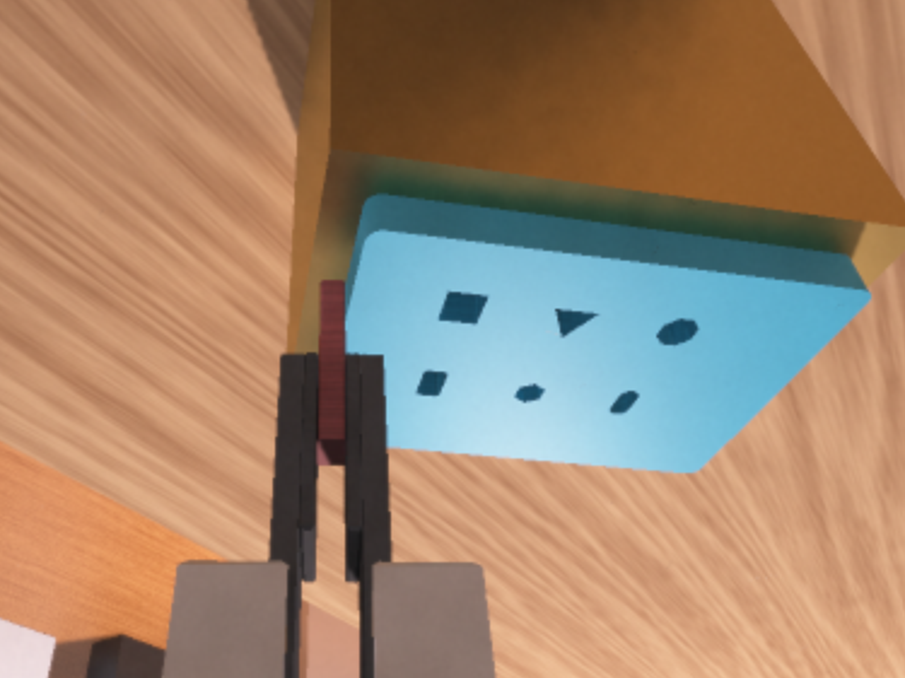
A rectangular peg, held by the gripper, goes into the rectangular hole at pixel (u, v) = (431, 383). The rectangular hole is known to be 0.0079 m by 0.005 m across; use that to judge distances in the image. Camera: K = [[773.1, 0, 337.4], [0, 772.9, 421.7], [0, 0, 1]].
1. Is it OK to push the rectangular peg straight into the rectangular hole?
No. Roll the rectangular peg 8° clockwise, as seen from its tail end. Move the rectangular peg 17.5 mm to the right and 26.4 mm away from the viewer. Then guide it straight in.
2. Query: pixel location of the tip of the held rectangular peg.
(332, 295)
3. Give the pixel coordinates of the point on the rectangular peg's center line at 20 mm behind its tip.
(331, 385)
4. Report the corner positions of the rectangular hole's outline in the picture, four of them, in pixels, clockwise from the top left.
(424, 370), (449, 372), (438, 396), (414, 394)
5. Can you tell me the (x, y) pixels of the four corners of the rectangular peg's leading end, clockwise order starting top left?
(320, 279), (345, 280), (344, 309), (320, 309)
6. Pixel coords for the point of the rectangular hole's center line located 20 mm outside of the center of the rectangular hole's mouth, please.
(439, 468)
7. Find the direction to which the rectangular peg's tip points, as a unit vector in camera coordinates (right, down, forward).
[0.00, -0.81, 0.58]
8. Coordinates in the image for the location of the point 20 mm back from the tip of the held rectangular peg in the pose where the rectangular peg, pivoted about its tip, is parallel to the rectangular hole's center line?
(332, 385)
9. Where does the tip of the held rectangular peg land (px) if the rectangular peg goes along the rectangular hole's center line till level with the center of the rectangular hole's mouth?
(332, 294)
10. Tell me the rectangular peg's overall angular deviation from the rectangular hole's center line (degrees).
0
